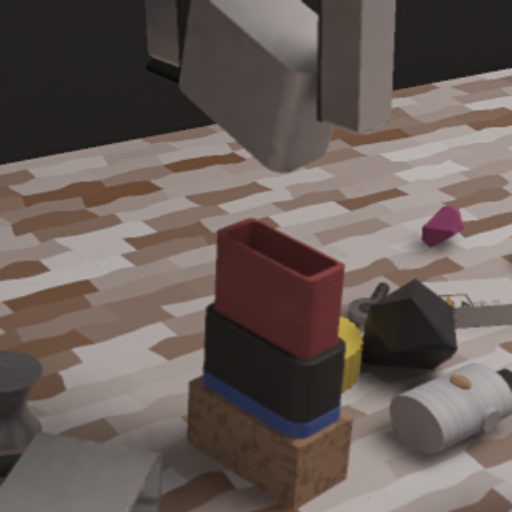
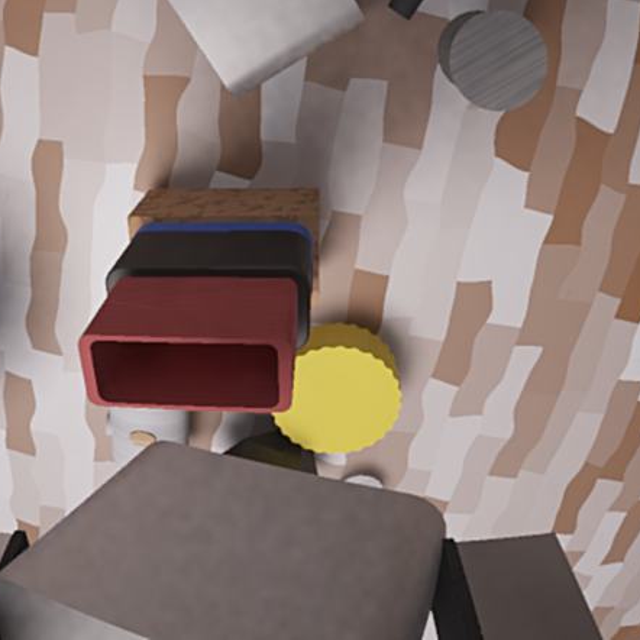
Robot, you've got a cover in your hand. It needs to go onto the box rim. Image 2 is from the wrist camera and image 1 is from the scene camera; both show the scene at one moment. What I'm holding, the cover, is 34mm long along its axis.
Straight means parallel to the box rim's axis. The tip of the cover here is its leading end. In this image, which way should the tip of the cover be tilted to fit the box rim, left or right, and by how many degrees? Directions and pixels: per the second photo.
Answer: Left, 19 degrees

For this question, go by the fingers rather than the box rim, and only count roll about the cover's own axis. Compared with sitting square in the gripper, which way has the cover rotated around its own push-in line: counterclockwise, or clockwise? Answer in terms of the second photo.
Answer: It has rotated clockwise, by 2 degrees.

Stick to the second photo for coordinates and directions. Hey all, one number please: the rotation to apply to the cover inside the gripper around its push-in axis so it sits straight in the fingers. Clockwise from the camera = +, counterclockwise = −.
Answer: -2°

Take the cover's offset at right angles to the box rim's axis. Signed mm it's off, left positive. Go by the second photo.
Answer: -19 mm

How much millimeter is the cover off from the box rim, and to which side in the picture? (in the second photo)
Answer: 19 mm to the right

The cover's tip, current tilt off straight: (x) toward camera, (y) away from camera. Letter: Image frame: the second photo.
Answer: y

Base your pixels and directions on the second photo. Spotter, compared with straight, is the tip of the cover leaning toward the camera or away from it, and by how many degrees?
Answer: Away from the camera, 5°

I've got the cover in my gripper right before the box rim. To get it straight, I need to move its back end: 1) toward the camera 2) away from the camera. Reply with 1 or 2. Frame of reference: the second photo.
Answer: 2

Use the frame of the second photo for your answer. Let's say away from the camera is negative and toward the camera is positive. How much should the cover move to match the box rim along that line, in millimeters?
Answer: +2 mm

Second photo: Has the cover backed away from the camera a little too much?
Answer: Yes
